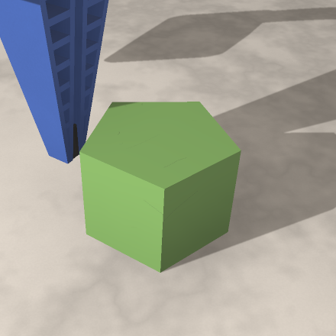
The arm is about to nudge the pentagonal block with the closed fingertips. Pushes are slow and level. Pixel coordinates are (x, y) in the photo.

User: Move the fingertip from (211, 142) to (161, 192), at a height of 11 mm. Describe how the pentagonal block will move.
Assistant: It slides along with almost no turn.
